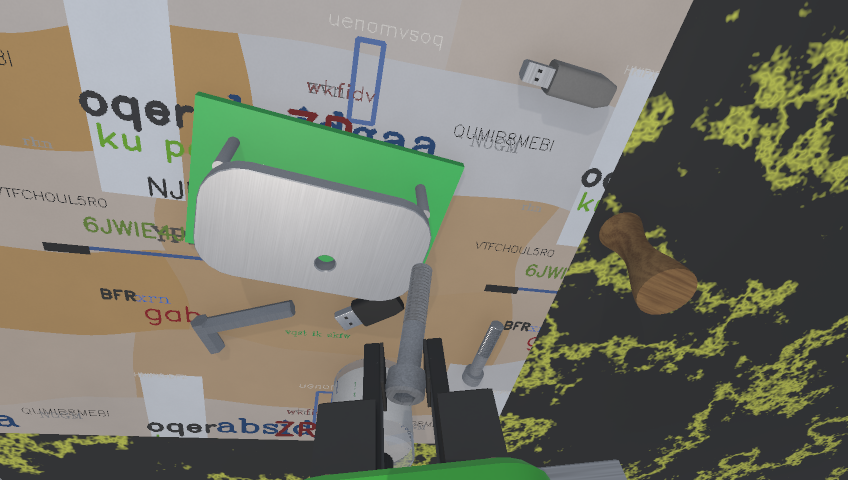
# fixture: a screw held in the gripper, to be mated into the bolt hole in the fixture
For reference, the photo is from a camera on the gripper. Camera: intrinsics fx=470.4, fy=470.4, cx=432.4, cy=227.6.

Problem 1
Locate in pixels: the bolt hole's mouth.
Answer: [325, 263]
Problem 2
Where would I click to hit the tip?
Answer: [422, 269]
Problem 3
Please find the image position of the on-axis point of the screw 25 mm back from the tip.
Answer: [414, 326]
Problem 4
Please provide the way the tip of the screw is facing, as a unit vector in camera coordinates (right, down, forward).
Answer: [0.09, -0.71, 0.69]
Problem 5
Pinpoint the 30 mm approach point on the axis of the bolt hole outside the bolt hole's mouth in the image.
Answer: [318, 313]
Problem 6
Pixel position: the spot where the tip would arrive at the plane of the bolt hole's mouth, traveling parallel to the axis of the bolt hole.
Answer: [417, 231]
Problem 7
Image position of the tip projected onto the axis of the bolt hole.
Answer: [319, 304]
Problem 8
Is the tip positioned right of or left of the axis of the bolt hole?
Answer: Right
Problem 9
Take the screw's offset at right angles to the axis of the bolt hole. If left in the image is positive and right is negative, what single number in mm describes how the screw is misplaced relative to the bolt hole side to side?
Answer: -38.8 mm
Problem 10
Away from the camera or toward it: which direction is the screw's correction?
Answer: Away from the camera.
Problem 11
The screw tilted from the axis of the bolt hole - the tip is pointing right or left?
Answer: Right
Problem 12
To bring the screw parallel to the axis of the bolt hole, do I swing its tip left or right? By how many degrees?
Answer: 10 deg left
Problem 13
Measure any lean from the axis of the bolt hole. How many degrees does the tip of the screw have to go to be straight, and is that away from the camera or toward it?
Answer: 12°, away from the camera
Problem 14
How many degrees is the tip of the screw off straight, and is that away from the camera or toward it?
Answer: 12°, toward the camera
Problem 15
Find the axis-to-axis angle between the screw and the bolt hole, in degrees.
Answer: 16
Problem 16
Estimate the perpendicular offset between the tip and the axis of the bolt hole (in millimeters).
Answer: 42.8
